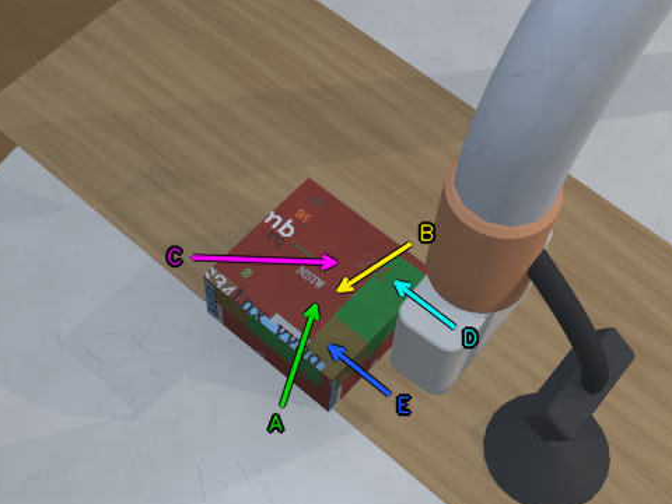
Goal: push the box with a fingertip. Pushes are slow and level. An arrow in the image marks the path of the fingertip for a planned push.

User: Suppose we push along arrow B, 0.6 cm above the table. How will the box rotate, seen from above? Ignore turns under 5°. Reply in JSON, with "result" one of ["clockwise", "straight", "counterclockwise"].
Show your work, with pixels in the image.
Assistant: The push goes from [409, 244] to [339, 290].
In the image, it goes mostly left.
The center of mass is at [318, 292]. Projected to the push's height, it's at [317, 306].
The push's line passes through the center of mass.
Pushing left, through the center of mass, slides it with almost no turn.
Answer: {"result": "straight"}
